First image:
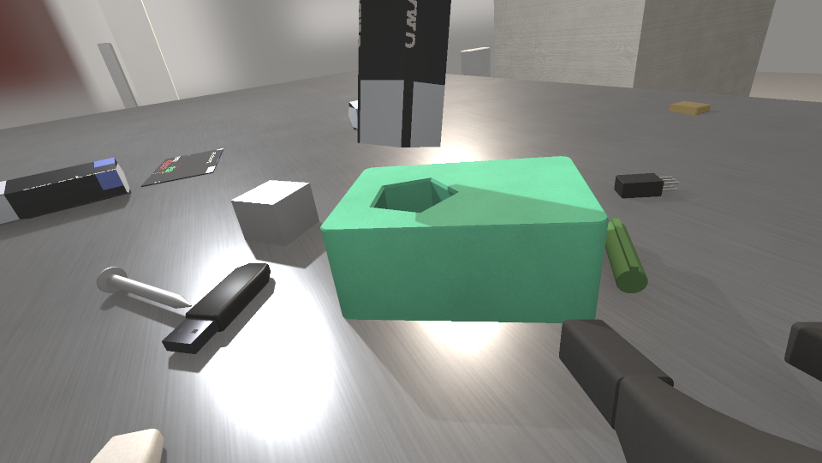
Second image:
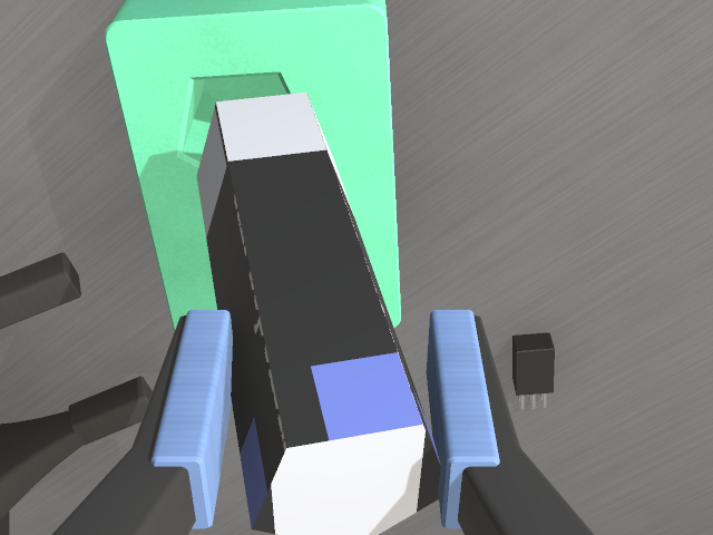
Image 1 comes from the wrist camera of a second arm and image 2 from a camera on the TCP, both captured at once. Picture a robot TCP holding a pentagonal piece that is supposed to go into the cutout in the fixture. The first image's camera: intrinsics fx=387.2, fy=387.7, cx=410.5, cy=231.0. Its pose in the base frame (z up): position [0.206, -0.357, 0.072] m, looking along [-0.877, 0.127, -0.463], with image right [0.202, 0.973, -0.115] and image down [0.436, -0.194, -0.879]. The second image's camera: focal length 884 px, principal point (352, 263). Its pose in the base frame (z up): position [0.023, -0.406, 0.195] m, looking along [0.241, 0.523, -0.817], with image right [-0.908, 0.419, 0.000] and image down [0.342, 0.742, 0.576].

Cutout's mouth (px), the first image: (412, 194)
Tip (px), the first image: (398, 143)
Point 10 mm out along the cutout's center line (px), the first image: (408, 166)
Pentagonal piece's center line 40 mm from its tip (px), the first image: (404, 15)
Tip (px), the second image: (265, 149)
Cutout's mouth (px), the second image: (243, 131)
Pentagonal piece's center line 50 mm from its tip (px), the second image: (311, 325)
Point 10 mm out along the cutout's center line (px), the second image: (238, 153)
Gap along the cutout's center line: 16.4 mm
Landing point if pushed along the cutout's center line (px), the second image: (271, 113)
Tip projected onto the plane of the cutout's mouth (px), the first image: (404, 187)
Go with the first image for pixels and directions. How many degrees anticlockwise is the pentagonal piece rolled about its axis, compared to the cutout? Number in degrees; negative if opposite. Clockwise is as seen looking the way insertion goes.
-4
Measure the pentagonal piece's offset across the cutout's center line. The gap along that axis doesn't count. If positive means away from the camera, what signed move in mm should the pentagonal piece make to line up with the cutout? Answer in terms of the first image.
-7.3 mm
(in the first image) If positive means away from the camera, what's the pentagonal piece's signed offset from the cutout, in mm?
+7.3 mm
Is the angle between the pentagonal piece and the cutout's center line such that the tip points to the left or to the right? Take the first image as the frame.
Left
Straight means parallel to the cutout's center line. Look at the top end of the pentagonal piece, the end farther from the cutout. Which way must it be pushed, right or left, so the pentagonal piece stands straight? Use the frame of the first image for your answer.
Left
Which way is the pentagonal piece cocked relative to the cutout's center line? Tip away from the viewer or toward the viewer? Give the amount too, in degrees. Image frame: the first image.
Toward, 10°
